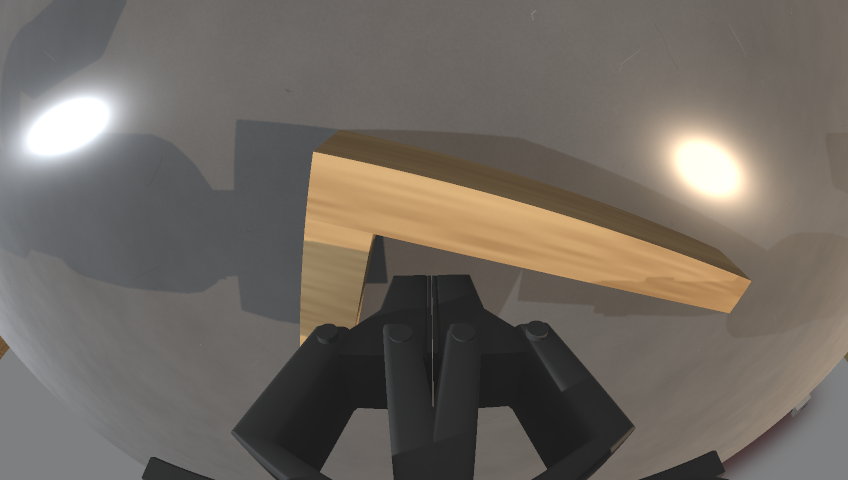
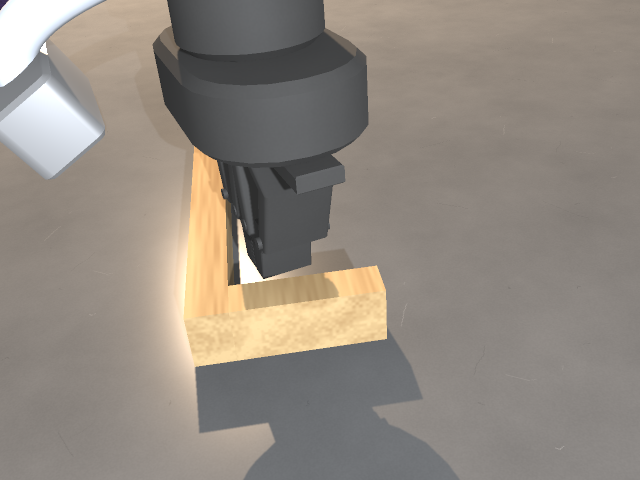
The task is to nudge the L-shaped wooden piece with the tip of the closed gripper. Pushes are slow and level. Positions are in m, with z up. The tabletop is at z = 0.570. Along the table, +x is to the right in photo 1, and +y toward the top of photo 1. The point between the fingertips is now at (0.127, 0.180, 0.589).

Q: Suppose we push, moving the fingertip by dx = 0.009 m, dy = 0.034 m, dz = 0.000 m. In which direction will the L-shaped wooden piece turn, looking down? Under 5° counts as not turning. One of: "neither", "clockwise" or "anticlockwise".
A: clockwise

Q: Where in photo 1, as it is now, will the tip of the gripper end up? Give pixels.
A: (475, 188)

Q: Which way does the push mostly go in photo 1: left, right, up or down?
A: up
